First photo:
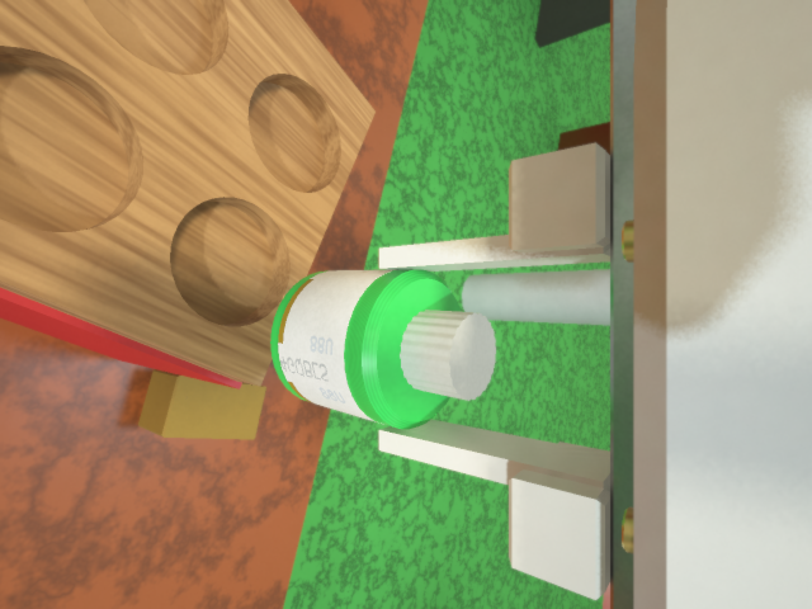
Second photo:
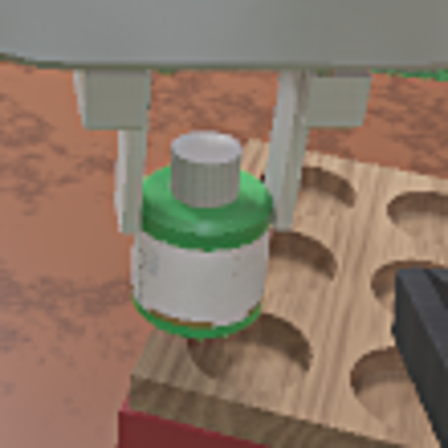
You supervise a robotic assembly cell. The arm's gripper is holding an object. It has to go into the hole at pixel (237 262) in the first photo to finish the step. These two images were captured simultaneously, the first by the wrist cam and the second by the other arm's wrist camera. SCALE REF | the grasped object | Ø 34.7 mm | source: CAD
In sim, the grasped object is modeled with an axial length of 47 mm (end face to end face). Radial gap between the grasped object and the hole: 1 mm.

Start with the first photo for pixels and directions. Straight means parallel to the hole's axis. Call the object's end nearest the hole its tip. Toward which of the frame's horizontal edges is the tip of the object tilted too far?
Toward the top edge
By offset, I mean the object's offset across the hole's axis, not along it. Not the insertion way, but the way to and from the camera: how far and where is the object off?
9.8 mm too far from the camera
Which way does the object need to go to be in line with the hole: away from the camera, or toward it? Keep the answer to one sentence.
It needs to go toward the camera.
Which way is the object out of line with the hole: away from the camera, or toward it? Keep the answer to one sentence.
It is out of line away from the camera.
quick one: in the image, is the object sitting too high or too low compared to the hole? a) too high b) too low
b
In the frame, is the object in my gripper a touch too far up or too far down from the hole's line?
down
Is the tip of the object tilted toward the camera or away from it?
away
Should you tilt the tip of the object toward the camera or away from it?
toward
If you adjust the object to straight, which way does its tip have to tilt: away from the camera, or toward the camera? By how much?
Toward the camera, 2.3 degrees
